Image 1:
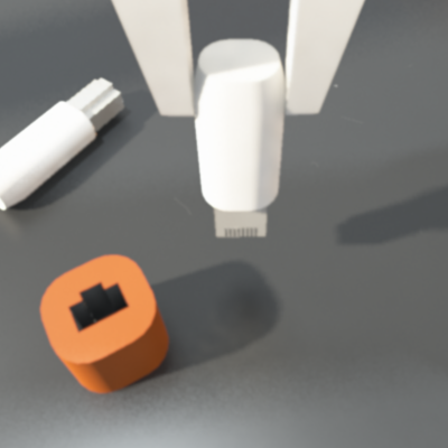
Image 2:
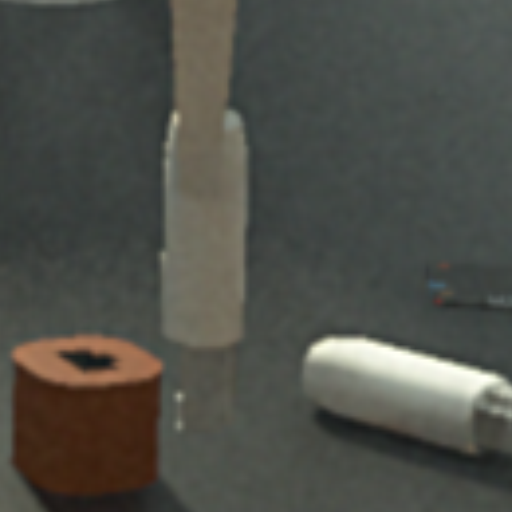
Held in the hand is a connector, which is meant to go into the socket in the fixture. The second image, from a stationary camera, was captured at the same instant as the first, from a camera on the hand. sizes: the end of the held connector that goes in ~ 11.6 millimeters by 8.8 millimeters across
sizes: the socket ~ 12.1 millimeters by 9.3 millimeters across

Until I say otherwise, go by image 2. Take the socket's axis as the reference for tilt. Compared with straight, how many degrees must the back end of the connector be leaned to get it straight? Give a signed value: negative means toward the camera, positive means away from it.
+2°
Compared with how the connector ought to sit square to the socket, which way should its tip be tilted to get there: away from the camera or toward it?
Toward it
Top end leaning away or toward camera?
toward
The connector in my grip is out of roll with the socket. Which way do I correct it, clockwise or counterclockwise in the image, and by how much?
Counterclockwise, by 29°.
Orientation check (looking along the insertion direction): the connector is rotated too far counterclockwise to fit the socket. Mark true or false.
False
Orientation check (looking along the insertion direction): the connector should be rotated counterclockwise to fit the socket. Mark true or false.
True
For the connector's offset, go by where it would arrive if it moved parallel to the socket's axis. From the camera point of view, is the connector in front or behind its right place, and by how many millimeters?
In front, 32 mm
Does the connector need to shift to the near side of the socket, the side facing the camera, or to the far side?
far
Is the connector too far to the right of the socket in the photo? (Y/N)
Y
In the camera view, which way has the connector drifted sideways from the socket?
To the right
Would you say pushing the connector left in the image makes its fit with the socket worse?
No
